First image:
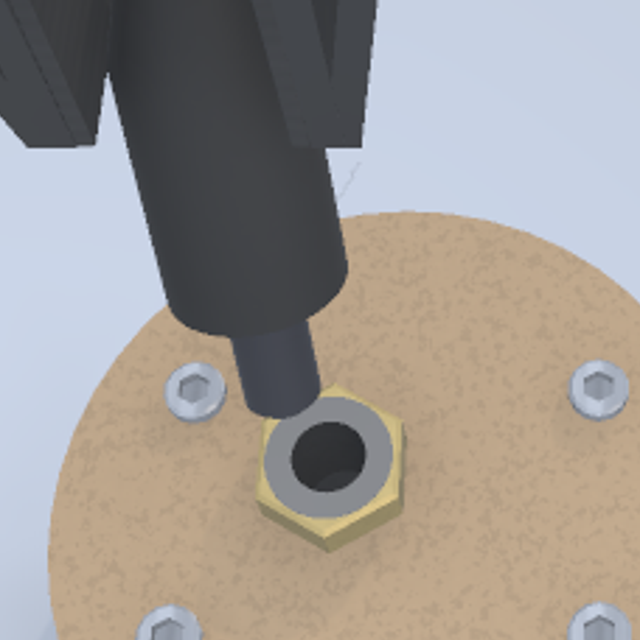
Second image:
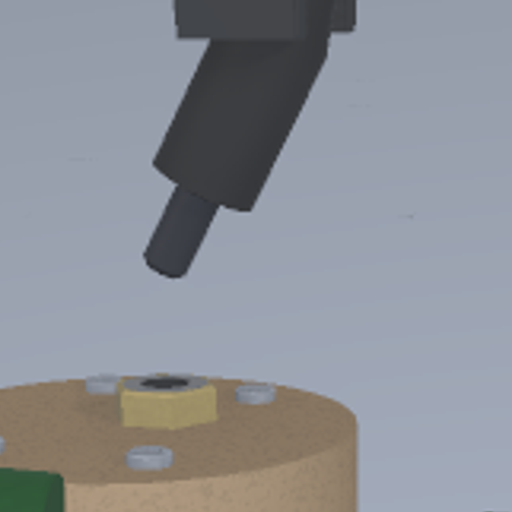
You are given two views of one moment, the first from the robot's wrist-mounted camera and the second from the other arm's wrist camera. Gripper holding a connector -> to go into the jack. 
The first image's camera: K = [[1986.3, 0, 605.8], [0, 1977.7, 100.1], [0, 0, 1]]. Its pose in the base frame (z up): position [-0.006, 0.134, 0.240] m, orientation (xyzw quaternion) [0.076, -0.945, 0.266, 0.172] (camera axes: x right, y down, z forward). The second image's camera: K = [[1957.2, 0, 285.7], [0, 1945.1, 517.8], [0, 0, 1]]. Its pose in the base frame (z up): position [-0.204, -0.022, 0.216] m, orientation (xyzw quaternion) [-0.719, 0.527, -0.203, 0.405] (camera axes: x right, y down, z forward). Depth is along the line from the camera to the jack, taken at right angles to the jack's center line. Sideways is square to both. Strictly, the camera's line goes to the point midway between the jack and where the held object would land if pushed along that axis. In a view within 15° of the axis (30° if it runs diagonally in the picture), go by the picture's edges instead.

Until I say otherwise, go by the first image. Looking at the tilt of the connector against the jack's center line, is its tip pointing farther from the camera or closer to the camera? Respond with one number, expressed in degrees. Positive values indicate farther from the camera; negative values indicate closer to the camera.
-26.9

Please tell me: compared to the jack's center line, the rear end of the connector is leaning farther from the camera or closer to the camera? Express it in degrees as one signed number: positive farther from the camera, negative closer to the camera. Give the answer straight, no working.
26.9

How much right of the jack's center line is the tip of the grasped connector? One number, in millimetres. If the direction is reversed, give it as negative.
-2

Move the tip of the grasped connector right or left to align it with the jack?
right
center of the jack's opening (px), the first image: (328, 456)
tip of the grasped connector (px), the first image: (285, 401)
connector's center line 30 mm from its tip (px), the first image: (204, 43)
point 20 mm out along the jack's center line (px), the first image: (293, 353)
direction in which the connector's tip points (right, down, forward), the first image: [0.09, 0.84, 0.53]
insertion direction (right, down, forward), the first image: [0.00, 0.51, 0.86]
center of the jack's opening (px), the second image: (165, 383)
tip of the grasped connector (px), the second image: (161, 270)
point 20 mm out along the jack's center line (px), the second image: (159, 211)
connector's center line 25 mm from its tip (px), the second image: (256, 74)
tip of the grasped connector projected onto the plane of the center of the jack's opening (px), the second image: (165, 380)
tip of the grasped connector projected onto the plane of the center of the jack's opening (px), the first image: (308, 464)
